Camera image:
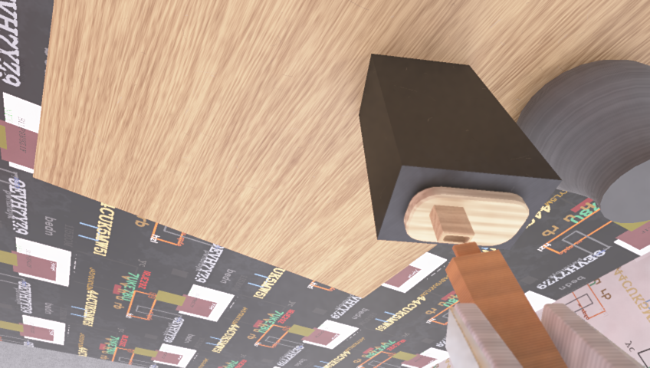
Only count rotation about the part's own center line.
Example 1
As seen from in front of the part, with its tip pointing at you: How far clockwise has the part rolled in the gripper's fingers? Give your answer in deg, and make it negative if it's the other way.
-1
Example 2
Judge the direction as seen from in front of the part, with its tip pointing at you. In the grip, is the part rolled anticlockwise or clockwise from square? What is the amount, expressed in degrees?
1° anticlockwise
